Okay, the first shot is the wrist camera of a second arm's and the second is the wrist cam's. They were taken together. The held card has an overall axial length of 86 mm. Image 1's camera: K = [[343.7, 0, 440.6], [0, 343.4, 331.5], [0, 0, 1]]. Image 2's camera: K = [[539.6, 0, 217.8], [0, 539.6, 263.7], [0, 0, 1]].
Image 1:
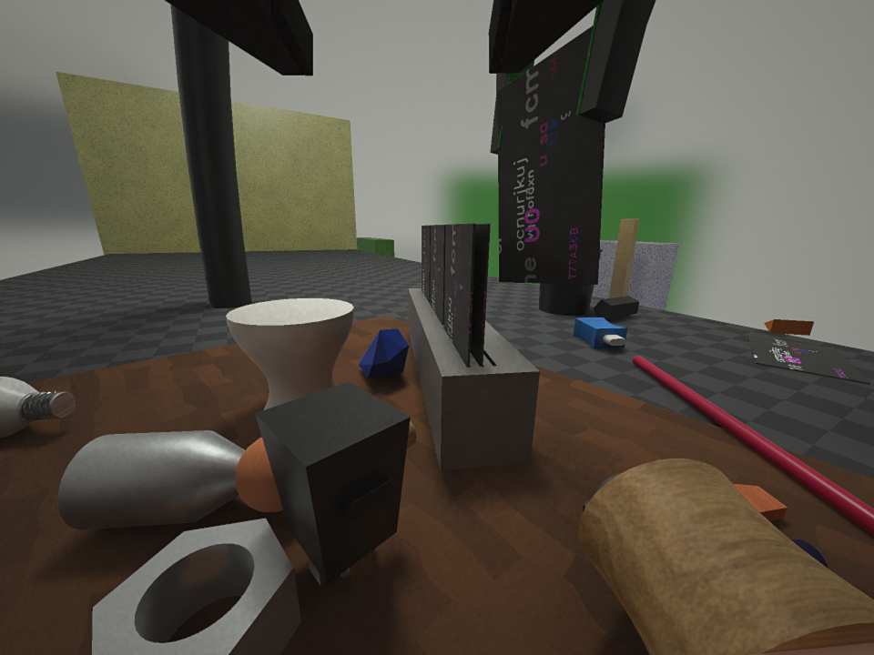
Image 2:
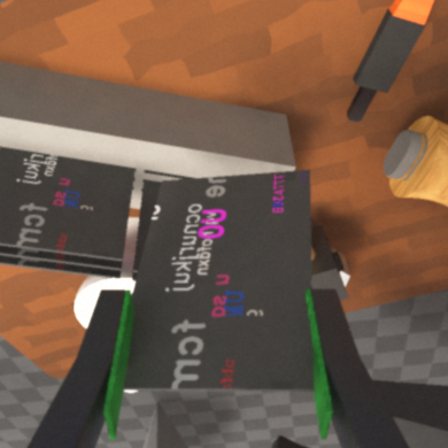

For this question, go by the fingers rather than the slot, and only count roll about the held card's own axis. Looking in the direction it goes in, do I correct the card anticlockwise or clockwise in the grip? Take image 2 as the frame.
clockwise

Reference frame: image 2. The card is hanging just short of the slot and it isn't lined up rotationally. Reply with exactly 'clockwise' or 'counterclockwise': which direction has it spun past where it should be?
counterclockwise

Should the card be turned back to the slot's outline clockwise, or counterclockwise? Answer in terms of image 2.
clockwise

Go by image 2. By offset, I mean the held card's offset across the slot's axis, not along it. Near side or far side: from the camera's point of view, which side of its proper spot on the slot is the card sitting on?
Near side

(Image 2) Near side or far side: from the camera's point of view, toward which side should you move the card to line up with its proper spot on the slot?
Far side

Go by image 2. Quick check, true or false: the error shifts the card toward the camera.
True

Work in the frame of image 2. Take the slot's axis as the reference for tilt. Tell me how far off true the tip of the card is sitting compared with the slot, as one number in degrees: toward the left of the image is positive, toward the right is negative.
-7°

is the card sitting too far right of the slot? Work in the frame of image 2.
yes
